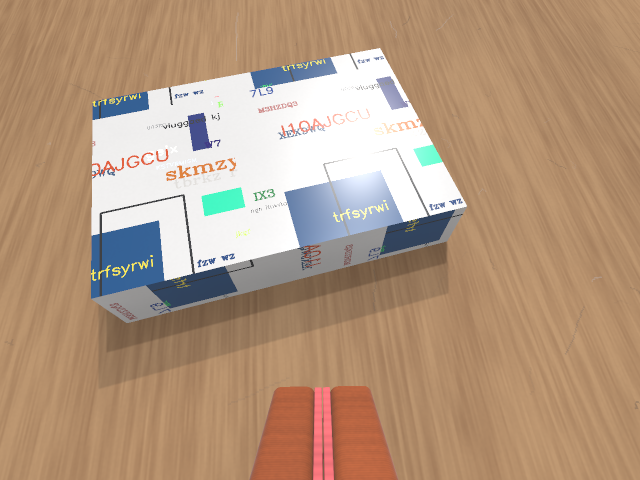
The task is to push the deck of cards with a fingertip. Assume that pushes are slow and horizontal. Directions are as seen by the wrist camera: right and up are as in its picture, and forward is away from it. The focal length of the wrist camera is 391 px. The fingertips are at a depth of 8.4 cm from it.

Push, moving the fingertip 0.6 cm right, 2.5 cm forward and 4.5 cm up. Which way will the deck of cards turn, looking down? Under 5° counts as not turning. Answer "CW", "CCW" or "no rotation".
CCW

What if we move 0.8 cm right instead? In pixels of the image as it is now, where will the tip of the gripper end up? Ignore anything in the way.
[361, 419]
